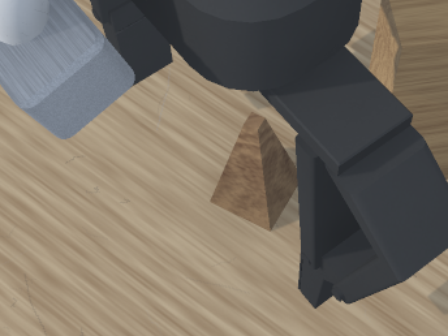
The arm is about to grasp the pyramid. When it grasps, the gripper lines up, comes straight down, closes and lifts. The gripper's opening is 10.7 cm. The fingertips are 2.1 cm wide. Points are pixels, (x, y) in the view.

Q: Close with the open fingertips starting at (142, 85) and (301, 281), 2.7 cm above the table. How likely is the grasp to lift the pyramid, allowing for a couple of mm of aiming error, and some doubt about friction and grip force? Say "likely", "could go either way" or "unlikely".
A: unlikely
